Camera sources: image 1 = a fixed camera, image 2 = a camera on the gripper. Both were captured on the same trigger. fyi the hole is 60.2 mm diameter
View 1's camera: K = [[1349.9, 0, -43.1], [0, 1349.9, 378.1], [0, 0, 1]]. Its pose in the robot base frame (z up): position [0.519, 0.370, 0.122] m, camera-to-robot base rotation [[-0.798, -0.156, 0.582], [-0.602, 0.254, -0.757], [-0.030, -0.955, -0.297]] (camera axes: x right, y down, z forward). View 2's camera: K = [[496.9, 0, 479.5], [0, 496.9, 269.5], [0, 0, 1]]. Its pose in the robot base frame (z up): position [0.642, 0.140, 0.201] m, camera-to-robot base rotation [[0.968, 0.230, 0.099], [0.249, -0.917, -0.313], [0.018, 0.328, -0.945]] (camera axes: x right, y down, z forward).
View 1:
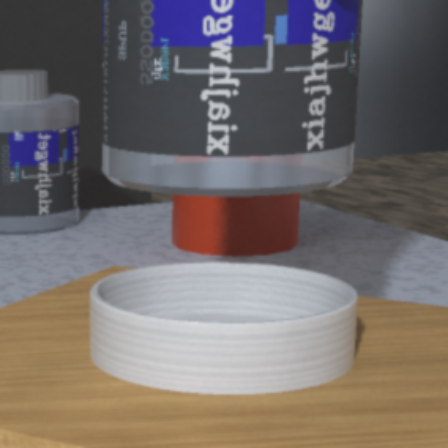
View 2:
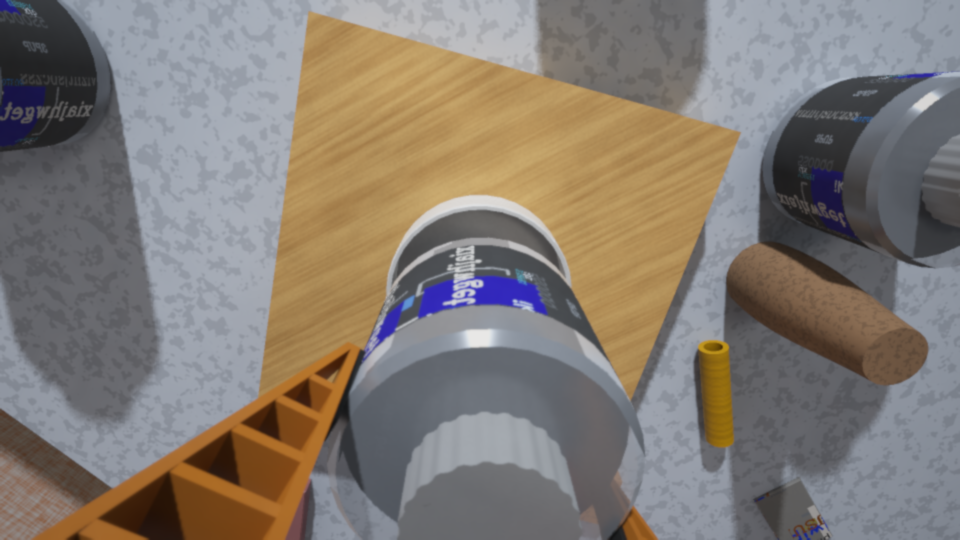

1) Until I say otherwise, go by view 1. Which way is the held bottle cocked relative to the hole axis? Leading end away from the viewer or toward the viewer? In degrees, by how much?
0°
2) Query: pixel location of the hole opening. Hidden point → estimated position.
[221, 289]
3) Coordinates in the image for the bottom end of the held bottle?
[224, 177]
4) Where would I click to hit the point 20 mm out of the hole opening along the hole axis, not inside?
[224, 207]
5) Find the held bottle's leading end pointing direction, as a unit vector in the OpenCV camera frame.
[0.03, 0.96, 0.29]
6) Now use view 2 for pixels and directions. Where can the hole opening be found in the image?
[479, 296]
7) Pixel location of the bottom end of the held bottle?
[480, 331]
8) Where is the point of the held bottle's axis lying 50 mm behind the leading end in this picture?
[485, 446]
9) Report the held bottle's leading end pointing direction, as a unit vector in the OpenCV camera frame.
[-0.02, -0.33, 0.94]
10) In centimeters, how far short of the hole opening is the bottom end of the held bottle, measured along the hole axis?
2.72 cm
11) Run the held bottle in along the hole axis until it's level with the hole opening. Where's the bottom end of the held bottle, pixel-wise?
[479, 296]
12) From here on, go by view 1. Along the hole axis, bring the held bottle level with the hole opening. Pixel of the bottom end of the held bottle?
[221, 289]
